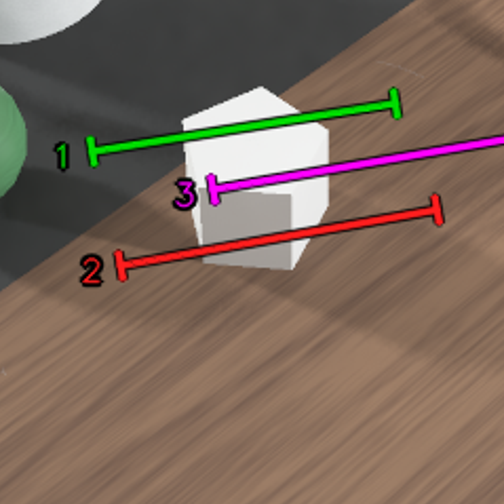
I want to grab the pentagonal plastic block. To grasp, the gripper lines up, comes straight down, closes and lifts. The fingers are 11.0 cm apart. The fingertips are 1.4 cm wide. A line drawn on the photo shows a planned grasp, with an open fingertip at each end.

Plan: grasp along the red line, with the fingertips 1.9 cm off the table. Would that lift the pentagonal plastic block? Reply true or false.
false
